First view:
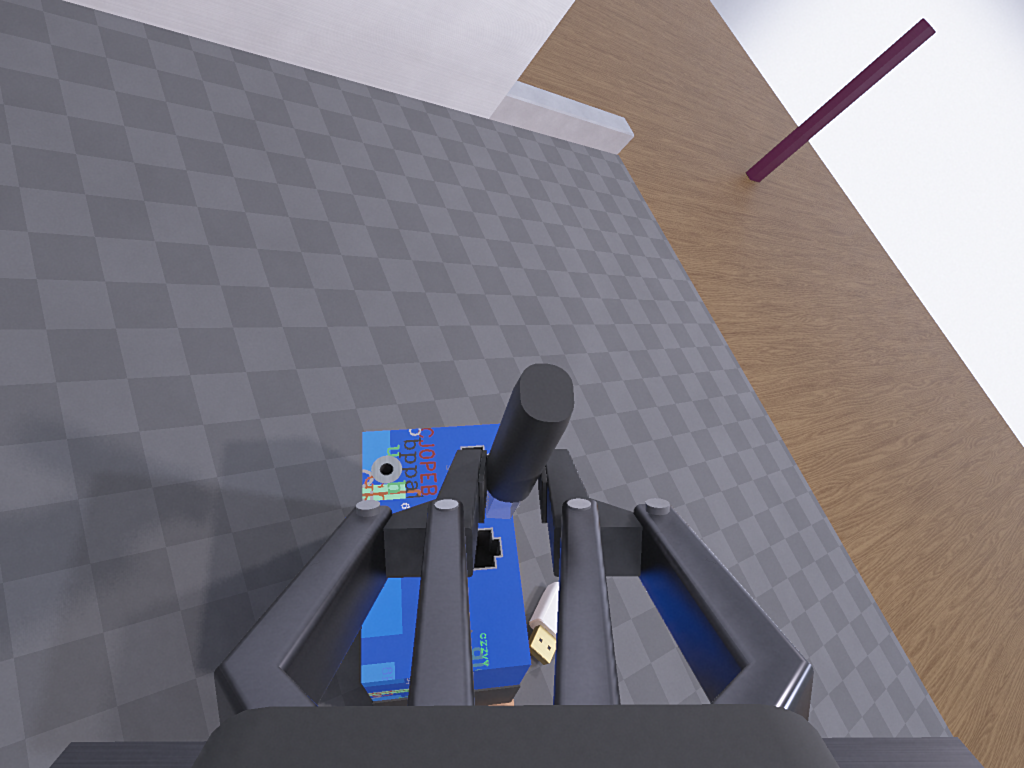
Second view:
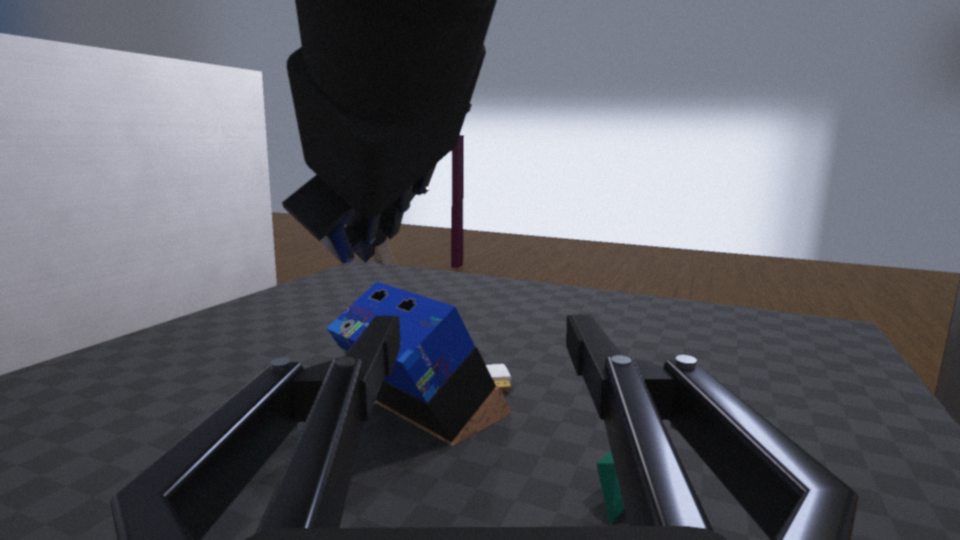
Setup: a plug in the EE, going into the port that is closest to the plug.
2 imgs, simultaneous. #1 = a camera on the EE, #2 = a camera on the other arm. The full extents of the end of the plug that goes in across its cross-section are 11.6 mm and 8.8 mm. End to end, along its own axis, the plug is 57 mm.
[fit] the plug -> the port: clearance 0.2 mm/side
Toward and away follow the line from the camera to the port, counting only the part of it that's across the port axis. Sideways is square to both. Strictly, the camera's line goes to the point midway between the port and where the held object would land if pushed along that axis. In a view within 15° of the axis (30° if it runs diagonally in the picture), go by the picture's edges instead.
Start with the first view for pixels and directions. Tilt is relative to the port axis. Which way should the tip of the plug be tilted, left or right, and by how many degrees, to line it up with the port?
Right, 6 degrees
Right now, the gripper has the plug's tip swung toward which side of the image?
Left
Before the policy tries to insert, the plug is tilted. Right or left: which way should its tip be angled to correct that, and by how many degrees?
Right, 6 degrees
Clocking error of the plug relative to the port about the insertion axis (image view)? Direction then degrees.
CW 6 deg
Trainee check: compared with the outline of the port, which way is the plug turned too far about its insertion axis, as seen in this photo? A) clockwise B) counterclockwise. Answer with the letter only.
A
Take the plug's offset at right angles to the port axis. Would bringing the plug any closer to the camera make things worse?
No
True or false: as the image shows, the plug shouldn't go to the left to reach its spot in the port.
False
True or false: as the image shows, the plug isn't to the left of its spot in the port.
True
